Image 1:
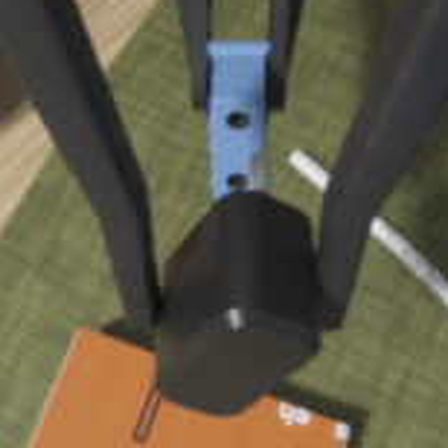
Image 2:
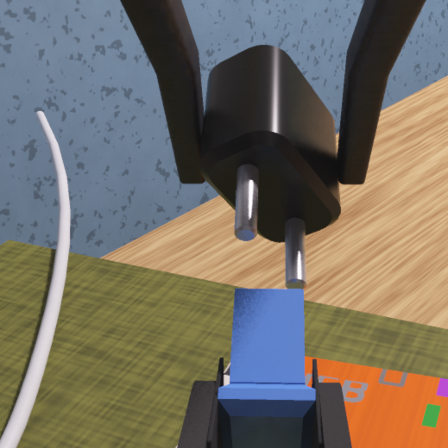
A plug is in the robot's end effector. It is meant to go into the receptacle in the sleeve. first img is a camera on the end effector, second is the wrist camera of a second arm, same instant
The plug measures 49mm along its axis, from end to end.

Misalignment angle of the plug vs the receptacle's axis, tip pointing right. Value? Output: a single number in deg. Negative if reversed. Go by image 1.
-1
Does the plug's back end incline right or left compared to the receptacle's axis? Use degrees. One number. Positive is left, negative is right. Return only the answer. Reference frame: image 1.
-1
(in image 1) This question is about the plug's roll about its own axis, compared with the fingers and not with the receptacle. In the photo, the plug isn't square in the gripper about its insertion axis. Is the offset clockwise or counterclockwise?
Clockwise
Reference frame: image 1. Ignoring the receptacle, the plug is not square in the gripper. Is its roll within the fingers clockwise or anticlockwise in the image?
Clockwise
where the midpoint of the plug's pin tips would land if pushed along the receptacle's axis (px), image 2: [270, 326]
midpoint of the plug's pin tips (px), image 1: [235, 184]
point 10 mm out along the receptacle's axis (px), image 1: [236, 180]
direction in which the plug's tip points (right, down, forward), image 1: [0.01, -0.81, 0.59]
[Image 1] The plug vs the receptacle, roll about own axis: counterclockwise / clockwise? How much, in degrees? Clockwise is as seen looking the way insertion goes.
clockwise, 31°
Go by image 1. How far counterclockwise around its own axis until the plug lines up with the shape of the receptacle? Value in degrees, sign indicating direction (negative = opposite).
31
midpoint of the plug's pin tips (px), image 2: [271, 262]
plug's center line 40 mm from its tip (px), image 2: [272, 125]
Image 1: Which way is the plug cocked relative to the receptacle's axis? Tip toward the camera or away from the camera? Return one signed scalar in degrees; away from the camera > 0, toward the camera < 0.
0
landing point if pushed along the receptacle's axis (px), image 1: [236, 141]
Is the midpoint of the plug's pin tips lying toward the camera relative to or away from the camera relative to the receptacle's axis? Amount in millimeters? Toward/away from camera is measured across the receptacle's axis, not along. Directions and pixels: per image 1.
toward, 3.4 mm
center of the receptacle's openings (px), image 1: [237, 152]
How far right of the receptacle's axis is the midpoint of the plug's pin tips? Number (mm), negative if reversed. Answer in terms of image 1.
-0.2
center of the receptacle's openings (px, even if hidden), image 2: [269, 336]
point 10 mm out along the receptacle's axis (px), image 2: [270, 292]
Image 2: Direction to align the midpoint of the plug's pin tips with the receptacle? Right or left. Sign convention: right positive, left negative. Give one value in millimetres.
-0.2
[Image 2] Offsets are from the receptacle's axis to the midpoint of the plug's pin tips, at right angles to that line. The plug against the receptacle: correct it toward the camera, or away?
away
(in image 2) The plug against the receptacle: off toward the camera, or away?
toward the camera
